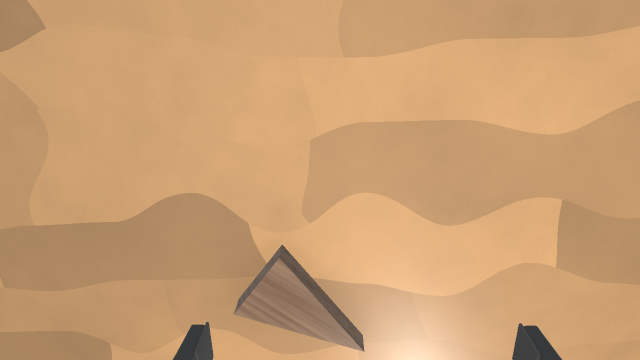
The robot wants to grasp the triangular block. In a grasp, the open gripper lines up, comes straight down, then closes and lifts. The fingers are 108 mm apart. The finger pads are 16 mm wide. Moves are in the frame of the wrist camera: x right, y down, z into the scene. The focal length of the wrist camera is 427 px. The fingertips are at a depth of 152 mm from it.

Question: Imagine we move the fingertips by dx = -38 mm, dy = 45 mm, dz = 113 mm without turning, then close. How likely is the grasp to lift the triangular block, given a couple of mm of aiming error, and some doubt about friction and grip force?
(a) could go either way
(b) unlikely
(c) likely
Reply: c

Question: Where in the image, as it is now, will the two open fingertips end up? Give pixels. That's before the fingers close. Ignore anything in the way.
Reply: (197, 343) and (370, 344)

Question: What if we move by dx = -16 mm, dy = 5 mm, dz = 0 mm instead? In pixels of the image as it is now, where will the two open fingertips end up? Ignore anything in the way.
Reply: (166, 353) and (469, 355)

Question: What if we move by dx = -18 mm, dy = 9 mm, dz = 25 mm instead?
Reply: (182, 338) and (442, 339)

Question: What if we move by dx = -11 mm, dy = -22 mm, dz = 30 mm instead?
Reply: (203, 261) and (456, 261)

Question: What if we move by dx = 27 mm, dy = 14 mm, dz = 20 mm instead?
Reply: (289, 355) and (559, 356)

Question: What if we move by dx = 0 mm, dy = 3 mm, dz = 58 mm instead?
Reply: (241, 302) and (461, 302)
